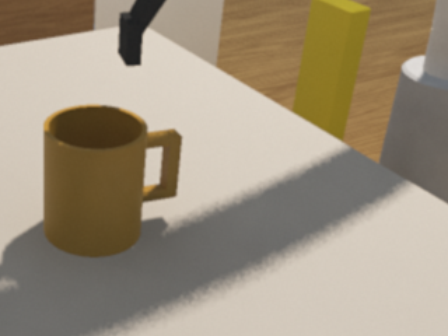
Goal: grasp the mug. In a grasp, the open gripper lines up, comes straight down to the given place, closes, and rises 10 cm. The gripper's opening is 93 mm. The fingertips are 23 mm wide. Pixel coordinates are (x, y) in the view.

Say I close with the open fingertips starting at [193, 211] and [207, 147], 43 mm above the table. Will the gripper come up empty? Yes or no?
Yes
